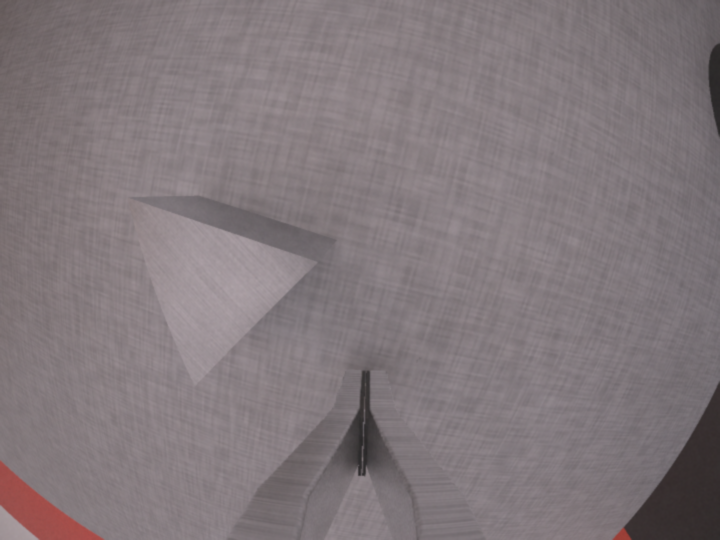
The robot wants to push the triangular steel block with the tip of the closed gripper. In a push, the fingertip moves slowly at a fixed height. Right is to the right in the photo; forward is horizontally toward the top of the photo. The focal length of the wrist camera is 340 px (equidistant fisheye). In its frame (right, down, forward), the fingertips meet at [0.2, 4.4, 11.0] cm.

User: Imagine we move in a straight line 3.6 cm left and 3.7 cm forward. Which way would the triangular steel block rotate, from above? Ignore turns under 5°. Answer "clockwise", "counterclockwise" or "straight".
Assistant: clockwise
